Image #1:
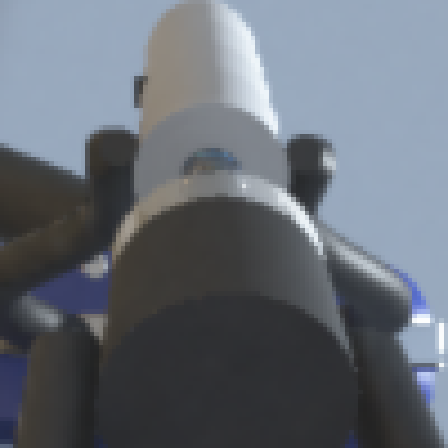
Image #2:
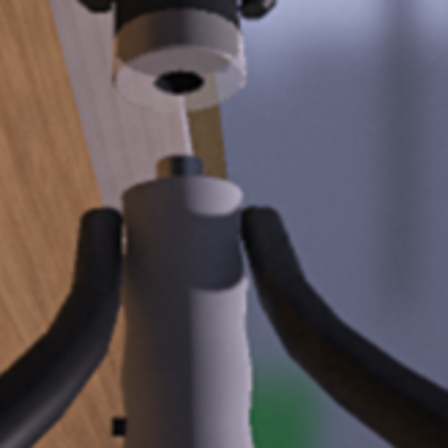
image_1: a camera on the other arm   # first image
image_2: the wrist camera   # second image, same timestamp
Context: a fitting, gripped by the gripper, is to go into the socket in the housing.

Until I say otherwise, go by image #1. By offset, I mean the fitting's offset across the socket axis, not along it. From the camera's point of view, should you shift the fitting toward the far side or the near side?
The far side
